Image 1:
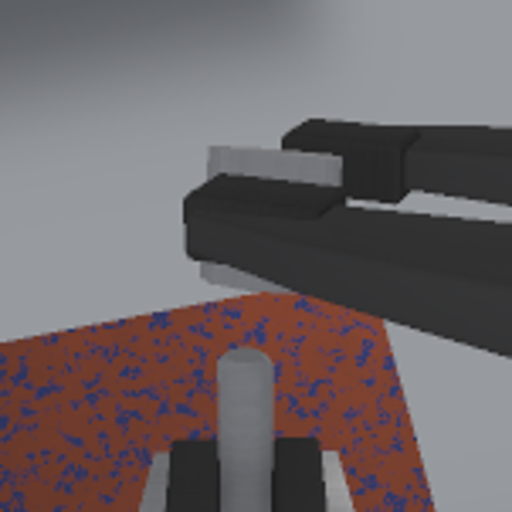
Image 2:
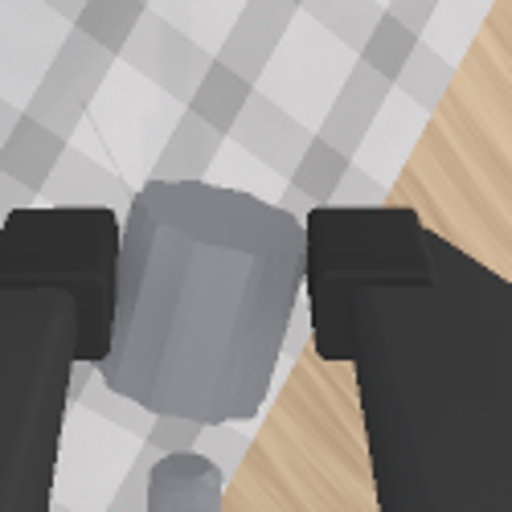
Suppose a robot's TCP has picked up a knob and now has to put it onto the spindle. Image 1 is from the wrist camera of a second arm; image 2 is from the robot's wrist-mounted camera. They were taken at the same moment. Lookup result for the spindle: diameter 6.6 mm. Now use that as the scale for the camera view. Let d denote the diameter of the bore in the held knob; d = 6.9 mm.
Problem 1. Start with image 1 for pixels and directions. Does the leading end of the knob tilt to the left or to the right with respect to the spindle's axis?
Left
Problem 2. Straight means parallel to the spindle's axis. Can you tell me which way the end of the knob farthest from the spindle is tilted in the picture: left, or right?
Right
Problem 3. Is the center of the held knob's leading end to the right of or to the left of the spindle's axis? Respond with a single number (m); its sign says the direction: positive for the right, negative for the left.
+0.0026
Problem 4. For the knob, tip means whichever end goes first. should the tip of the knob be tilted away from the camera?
yes
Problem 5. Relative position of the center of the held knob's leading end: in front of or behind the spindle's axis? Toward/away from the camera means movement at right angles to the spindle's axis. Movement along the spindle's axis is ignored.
In front
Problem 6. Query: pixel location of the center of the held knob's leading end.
[265, 283]
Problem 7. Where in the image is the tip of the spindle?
[244, 355]
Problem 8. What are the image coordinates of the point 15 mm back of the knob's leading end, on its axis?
[275, 154]
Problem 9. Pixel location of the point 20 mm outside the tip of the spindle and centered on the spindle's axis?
[242, 196]
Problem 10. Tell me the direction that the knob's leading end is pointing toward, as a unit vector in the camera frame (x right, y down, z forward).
[-0.06, 0.97, 0.24]
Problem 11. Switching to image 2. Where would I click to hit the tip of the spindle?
[185, 464]
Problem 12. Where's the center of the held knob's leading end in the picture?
[178, 379]
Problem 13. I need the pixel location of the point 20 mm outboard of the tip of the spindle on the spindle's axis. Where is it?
[190, 257]
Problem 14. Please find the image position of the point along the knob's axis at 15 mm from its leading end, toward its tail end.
[224, 219]
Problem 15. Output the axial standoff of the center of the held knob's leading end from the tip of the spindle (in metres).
0.0101 m
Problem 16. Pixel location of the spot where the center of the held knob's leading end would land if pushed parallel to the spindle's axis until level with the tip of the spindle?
[175, 482]
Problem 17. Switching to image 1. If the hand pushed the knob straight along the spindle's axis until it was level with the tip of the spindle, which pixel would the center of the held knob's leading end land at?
[266, 362]
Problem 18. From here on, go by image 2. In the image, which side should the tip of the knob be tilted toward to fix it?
Right
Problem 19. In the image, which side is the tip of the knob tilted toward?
Left
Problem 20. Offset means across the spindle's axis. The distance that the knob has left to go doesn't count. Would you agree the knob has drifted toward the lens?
Yes
